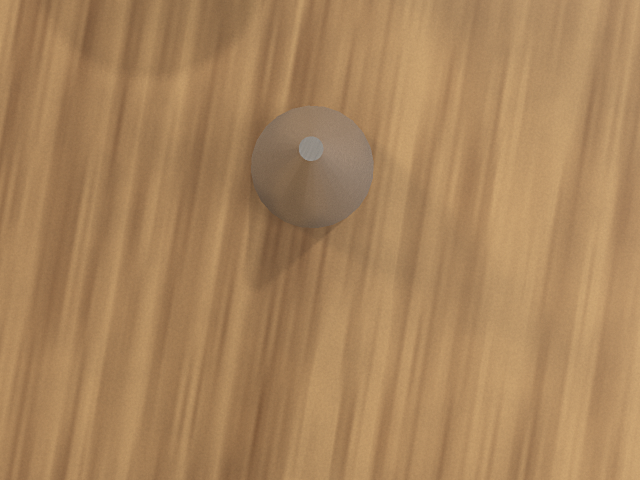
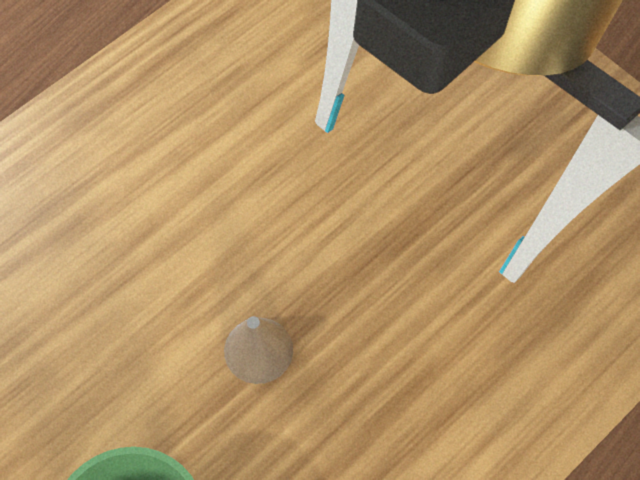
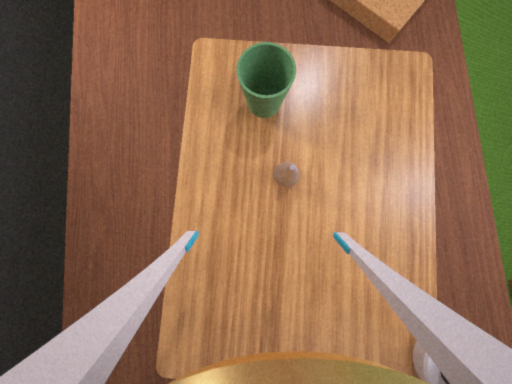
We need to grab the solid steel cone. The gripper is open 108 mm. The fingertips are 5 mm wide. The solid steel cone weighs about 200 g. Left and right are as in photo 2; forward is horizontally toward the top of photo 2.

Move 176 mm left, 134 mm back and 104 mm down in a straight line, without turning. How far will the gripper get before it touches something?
About 196 mm
